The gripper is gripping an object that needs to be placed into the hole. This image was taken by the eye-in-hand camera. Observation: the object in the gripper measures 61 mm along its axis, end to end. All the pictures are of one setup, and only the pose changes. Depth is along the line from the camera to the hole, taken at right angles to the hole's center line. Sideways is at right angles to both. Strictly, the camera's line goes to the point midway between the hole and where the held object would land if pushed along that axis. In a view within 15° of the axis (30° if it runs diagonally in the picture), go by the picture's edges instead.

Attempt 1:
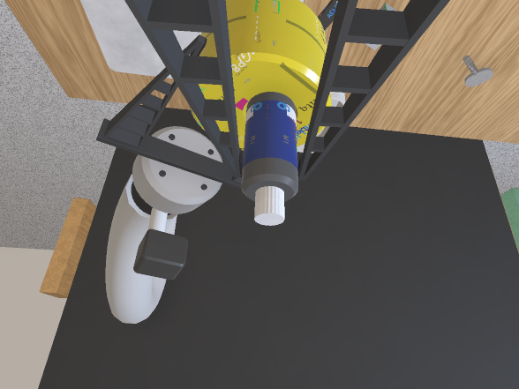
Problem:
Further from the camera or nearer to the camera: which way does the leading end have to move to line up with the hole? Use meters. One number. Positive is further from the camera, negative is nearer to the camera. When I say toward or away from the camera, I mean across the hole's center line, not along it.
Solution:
0.0077
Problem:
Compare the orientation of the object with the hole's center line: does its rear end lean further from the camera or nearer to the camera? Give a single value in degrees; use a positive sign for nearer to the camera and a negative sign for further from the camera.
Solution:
1.9
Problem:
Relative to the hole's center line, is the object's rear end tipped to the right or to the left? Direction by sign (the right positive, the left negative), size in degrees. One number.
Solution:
1.1
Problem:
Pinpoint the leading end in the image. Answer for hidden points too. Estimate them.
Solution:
[271, 107]
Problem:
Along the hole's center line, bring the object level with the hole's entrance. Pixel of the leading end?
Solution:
[271, 104]

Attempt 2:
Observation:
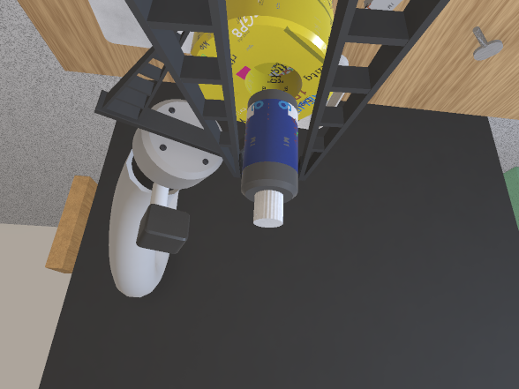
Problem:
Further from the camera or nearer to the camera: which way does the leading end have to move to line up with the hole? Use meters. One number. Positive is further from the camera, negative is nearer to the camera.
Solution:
0.0000
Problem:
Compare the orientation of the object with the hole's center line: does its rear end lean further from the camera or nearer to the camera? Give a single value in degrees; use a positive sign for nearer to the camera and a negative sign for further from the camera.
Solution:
0.0
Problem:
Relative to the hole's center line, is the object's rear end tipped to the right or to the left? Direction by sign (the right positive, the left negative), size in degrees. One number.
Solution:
0.0
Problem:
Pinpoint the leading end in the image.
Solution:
[272, 103]
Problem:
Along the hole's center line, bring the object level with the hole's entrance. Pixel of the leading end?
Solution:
[273, 84]

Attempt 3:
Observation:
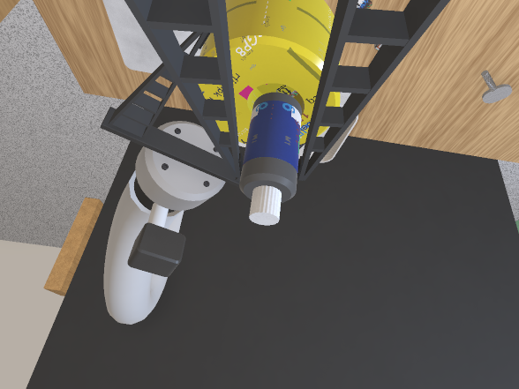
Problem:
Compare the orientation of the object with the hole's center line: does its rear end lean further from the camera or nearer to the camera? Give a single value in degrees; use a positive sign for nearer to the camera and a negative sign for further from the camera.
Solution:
0.0
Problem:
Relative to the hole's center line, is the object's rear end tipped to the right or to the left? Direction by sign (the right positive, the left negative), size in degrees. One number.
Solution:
0.1
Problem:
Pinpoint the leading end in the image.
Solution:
[277, 107]
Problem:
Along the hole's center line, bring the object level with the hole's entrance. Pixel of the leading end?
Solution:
[277, 106]

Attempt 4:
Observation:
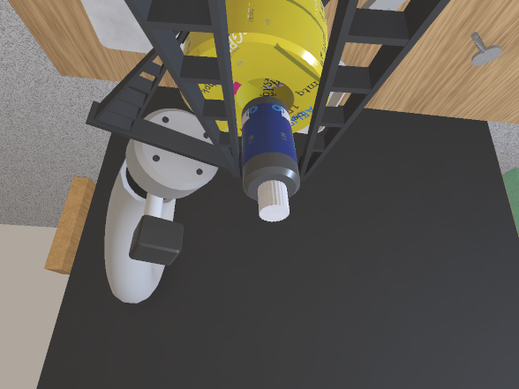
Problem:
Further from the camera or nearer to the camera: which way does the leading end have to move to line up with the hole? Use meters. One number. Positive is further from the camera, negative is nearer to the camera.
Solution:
-0.0077
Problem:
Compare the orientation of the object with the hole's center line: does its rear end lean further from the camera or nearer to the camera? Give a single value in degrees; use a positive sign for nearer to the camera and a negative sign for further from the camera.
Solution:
13.7
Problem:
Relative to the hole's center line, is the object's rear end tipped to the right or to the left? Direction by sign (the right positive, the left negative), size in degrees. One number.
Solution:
5.2
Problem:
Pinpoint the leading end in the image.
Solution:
[265, 113]
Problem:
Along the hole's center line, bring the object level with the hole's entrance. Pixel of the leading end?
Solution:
[265, 109]

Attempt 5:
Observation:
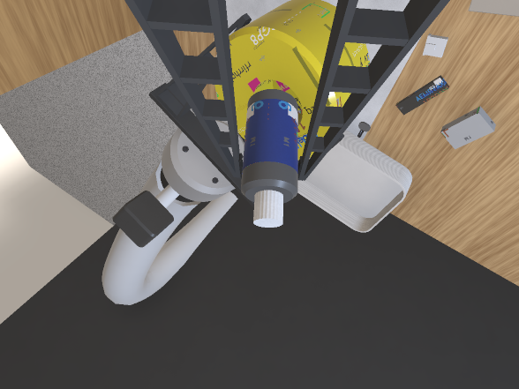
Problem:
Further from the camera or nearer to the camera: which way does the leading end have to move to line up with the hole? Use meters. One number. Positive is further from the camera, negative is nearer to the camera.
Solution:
0.0047
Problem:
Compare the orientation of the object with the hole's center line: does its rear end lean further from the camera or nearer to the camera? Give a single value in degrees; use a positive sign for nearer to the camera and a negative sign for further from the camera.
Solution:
2.3
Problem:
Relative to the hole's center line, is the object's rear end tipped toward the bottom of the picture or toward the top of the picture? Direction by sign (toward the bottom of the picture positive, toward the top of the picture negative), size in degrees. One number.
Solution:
33.6
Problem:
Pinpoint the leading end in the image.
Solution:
[272, 103]
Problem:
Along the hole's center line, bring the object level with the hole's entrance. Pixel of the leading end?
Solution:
[278, 97]

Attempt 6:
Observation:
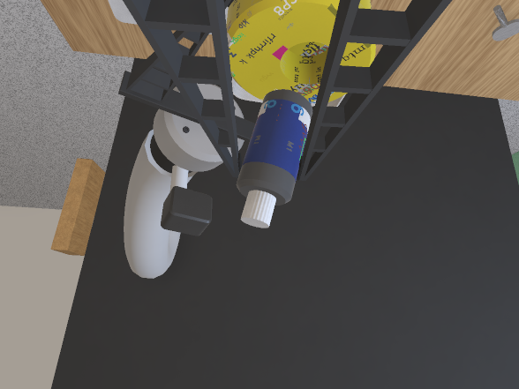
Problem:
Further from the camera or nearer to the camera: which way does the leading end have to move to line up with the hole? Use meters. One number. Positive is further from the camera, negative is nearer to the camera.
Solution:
-0.0035
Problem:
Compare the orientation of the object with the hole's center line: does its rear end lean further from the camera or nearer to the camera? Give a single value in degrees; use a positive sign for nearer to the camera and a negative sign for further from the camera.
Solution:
1.4
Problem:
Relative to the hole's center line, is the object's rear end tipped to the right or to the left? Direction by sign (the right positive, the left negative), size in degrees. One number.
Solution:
-12.2
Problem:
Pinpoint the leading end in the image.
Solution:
[288, 103]
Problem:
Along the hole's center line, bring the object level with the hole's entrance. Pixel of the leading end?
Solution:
[289, 70]

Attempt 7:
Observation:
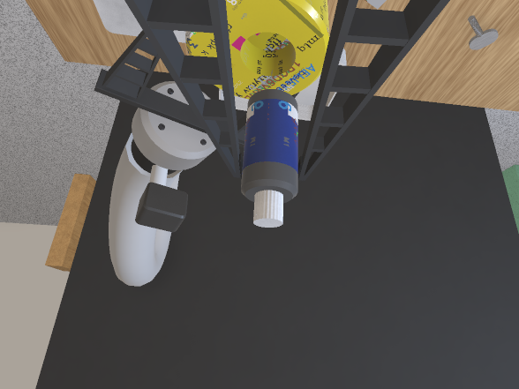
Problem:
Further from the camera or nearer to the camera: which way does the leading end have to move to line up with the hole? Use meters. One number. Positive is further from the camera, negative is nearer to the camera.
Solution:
-0.0021
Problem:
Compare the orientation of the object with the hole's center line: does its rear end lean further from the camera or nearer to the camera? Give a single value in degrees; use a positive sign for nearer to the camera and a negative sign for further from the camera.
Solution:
0.0
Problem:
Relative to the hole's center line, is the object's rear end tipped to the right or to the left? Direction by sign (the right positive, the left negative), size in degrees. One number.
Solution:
0.0
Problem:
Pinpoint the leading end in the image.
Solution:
[272, 103]
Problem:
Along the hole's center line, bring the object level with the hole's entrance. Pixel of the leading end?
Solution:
[274, 59]

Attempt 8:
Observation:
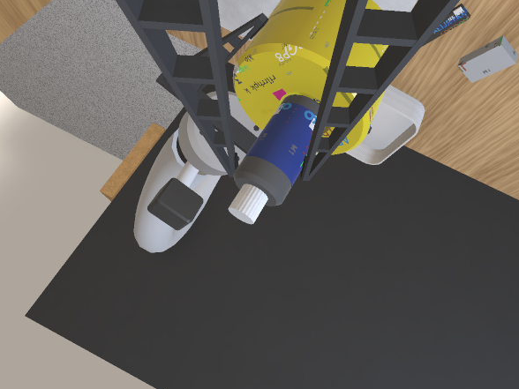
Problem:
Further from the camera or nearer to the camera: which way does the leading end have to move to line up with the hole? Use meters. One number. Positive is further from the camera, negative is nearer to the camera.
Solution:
0.0049
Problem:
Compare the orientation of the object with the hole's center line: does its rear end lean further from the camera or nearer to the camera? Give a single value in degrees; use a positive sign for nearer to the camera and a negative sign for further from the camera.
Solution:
-0.8
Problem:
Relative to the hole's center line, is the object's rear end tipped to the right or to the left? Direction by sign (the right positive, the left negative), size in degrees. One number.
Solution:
-3.0
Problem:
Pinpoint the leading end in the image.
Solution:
[306, 111]
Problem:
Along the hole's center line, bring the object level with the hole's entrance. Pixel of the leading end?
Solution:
[307, 108]
